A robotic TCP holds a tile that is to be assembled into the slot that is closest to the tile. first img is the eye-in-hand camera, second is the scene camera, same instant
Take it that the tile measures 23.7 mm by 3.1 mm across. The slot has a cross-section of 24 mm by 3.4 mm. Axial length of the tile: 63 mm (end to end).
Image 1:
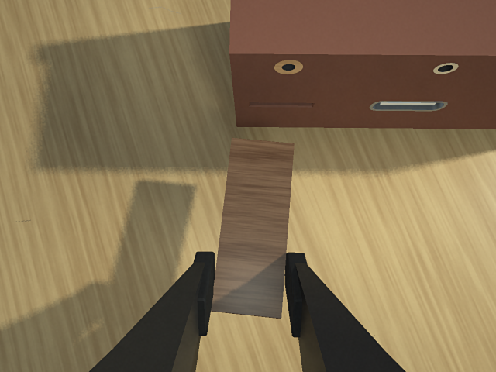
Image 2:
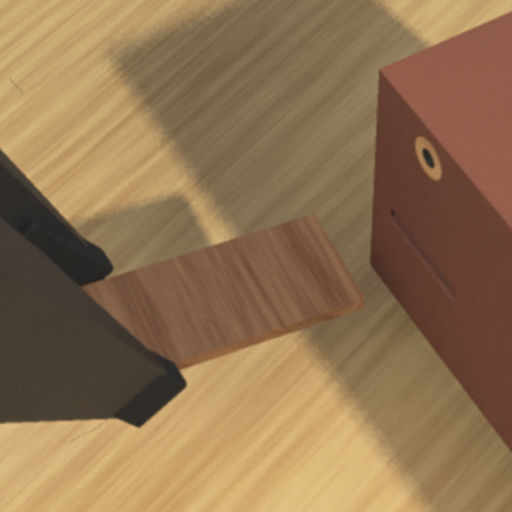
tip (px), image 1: [262, 141]
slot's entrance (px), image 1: [281, 105]
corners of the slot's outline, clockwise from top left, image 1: [250, 102], [313, 103], [311, 107], [250, 106]
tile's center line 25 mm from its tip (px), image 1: [256, 205]
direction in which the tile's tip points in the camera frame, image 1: [0.10, -0.96, 0.27]
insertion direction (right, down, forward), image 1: [0.01, -0.98, 0.20]
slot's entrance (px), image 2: [420, 252]
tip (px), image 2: [339, 259]
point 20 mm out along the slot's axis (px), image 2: [334, 293]
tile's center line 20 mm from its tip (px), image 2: [248, 289]
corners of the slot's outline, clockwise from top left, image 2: [389, 207], [454, 290], [452, 299], [388, 217]
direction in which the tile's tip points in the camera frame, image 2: [0.92, -0.29, 0.28]
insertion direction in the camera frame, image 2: [0.88, -0.40, 0.27]
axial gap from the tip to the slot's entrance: 0.0147 m
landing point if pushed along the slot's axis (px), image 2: [401, 230]
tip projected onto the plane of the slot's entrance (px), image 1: [262, 105]
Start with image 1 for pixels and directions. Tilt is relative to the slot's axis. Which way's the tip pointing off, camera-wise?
Away from the camera.
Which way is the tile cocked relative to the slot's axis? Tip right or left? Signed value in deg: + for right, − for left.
+5
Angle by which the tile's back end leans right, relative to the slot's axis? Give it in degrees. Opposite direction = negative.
-5
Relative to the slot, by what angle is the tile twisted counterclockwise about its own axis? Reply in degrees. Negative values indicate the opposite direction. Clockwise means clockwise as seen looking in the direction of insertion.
0
